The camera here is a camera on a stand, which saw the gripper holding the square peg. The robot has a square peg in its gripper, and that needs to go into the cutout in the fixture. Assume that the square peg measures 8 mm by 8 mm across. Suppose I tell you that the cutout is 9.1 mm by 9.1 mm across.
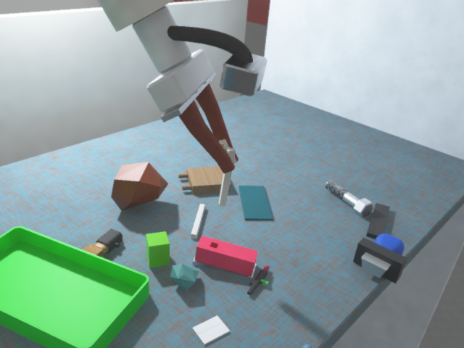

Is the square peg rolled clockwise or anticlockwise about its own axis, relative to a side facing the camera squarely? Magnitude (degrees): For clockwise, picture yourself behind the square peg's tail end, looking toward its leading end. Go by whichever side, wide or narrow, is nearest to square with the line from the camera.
Unclear from this view: somewhere between 28.0 deg clockwise and 28.0 deg anticlockwise. I'd look again from closer, or from another side.
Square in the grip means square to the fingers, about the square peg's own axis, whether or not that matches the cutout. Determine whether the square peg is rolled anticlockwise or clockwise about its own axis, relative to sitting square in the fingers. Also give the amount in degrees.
Can't tell exactly from this view: somewhere between 17.0 deg anticlockwise and 73.0 deg anticlockwise. I'd look again from closer, or from another side.
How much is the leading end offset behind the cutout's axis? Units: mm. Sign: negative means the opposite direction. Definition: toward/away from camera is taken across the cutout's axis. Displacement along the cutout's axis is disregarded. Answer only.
+13.5
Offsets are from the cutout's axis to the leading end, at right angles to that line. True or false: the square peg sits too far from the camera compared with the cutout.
True
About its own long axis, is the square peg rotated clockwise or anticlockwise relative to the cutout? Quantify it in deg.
Unclear from this view: probably between 4.0 deg clockwise and 52.0 deg anticlockwise. A closer look or another angle would help.
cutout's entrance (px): (214, 245)
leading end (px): (222, 203)
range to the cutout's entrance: 53.9 cm
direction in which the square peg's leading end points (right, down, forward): [-0.14, 0.85, 0.51]
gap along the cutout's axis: 54.3 mm
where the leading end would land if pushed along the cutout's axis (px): (216, 238)
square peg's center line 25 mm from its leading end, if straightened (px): (225, 186)
